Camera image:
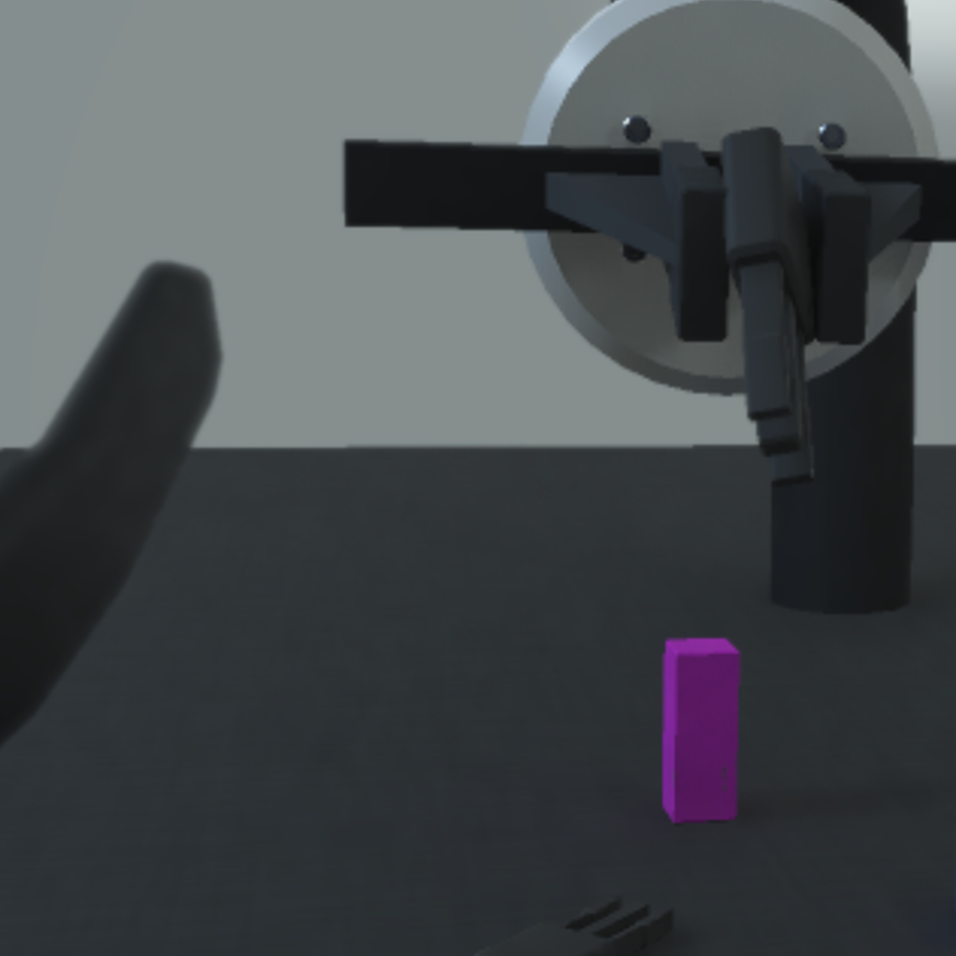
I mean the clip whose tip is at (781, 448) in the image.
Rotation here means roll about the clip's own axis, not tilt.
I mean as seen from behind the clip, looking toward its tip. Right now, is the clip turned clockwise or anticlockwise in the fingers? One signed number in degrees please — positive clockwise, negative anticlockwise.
17
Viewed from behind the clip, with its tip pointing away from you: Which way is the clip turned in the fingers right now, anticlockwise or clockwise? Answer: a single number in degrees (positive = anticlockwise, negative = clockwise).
-17
